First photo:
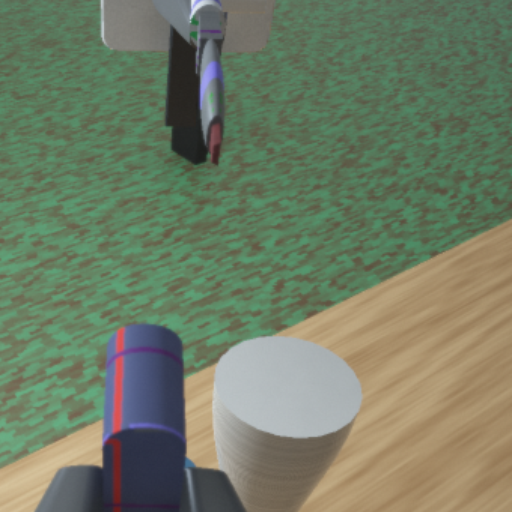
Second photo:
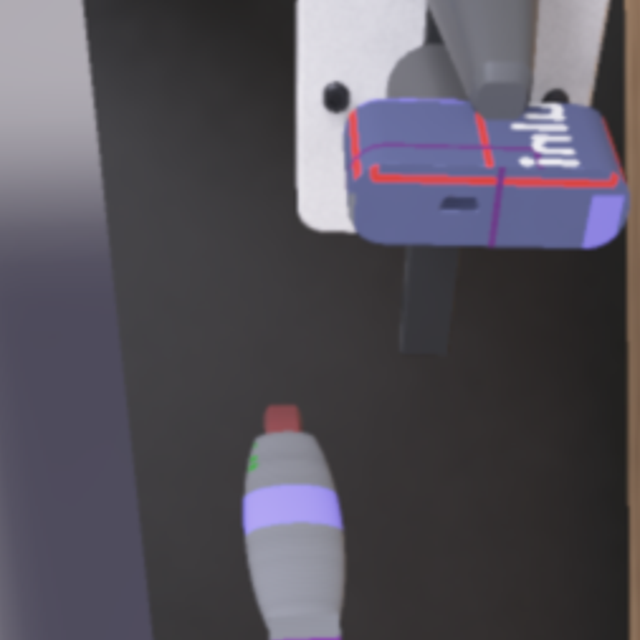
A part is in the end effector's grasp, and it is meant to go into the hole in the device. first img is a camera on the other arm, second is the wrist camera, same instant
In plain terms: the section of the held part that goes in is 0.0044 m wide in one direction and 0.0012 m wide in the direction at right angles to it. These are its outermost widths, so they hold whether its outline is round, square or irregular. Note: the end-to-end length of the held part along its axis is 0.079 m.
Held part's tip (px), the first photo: (216, 154)
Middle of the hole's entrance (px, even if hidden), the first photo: (141, 388)
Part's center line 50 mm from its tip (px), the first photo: (207, 25)
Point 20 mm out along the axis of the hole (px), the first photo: (142, 297)
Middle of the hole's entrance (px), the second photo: (459, 204)
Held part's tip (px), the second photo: (282, 409)
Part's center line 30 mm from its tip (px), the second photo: (300, 594)
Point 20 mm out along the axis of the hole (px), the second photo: (475, 292)
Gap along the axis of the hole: 28.5 mm
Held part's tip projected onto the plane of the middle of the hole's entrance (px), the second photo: (281, 276)
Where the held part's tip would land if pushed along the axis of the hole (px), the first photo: (228, 280)
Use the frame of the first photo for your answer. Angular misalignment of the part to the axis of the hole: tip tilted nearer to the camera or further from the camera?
Nearer
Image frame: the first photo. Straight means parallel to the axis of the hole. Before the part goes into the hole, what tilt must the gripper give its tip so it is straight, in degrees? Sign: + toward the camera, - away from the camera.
-4°
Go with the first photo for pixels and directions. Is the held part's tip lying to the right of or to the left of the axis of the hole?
Right
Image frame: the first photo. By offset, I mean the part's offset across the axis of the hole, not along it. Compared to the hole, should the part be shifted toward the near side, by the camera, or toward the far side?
Toward the far side, 21.7 mm.
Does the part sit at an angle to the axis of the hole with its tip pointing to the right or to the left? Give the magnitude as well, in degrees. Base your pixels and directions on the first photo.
Left, 1°
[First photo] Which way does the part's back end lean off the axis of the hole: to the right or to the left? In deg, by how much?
Right, 1°
